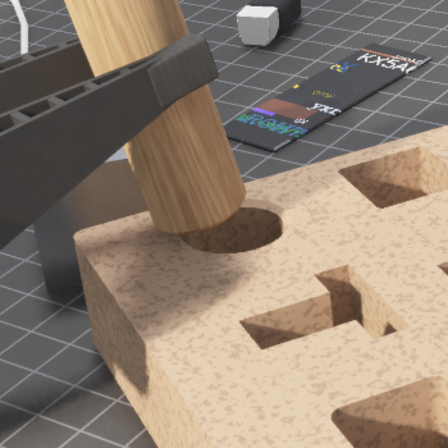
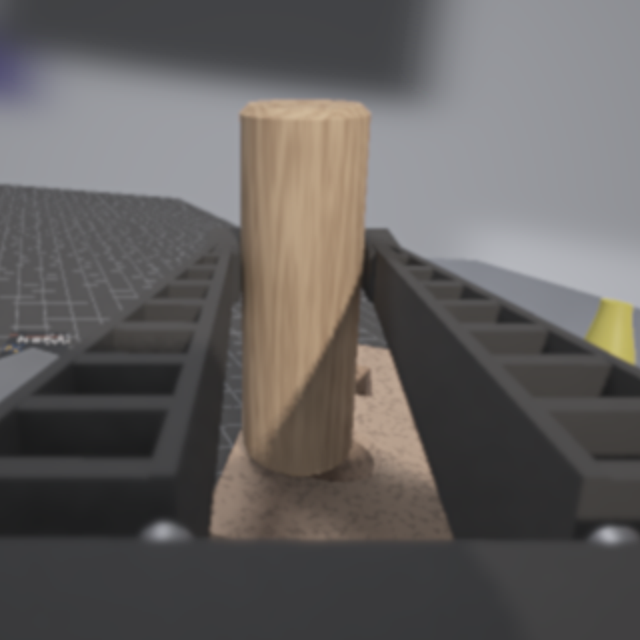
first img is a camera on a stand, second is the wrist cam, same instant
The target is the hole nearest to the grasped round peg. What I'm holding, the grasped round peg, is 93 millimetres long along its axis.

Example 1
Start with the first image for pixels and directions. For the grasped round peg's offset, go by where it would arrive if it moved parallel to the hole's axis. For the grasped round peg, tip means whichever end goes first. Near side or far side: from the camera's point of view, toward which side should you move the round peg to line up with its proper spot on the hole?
Near side

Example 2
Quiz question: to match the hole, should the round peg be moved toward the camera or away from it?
Toward it

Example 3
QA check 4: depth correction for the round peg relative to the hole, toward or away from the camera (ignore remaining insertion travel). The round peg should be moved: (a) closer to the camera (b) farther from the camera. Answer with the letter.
a

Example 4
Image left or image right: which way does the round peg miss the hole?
Image left

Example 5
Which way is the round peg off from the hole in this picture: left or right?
left

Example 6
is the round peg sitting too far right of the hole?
no

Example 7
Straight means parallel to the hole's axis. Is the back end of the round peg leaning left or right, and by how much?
Left, 12°

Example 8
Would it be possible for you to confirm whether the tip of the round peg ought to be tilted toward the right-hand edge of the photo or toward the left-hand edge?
It ought to be tilted toward the left-hand edge.
